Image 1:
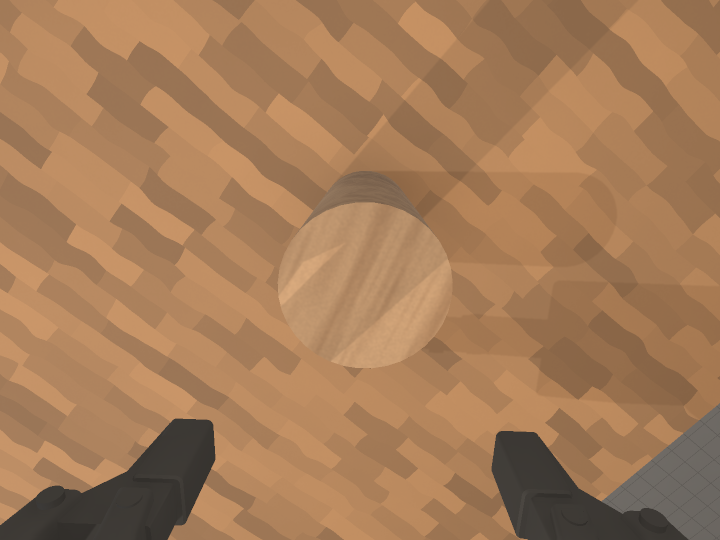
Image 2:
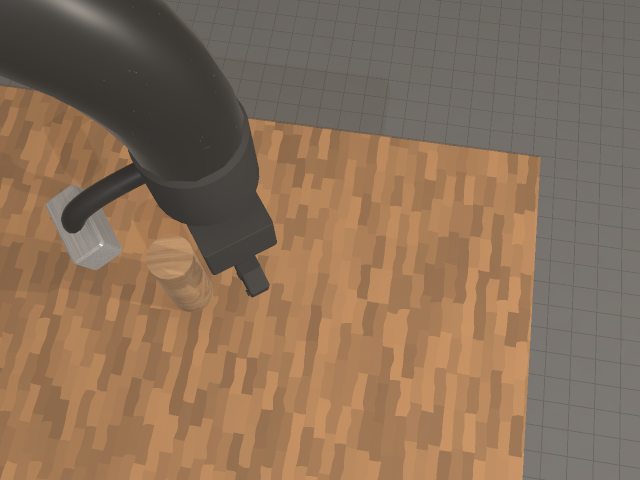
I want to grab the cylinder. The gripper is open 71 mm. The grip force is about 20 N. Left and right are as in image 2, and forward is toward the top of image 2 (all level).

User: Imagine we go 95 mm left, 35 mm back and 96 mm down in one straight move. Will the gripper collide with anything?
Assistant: Yes
